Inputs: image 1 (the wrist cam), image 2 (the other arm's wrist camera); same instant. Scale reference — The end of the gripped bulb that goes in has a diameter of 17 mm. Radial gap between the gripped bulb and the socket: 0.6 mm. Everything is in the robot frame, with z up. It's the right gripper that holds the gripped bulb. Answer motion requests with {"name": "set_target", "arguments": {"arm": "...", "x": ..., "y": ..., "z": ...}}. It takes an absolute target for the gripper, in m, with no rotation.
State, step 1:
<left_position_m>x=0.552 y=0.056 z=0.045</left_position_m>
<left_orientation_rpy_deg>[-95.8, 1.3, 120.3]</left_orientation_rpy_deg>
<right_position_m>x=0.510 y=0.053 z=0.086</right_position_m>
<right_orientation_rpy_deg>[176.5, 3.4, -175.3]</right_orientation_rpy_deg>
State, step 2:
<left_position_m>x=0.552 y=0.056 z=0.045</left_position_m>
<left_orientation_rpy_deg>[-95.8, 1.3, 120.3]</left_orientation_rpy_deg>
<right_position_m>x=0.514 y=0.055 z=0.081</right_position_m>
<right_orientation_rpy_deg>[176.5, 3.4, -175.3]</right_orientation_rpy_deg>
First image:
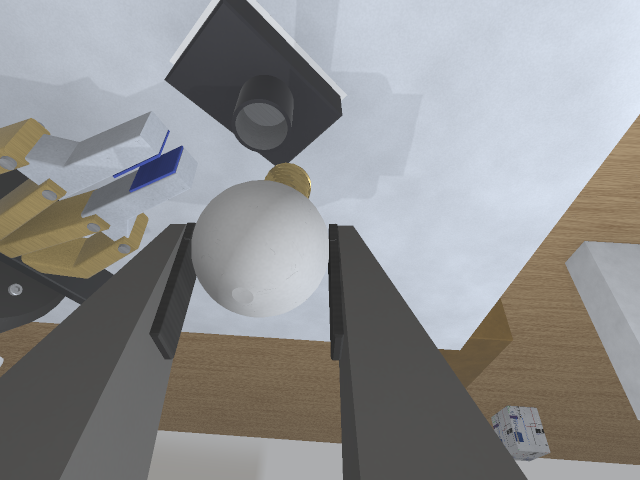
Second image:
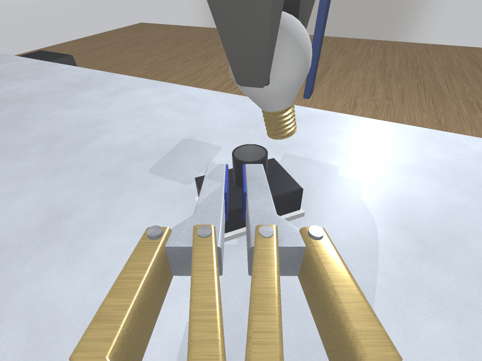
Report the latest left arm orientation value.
[-95.8, 1.3, 120.3]
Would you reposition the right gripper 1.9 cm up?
{"name": "set_target", "arguments": {"arm": "right", "x": 0.514, "y": 0.055, "z": 0.100}}
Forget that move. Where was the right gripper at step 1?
x=0.510 y=0.053 z=0.086
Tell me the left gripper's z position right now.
0.045 m
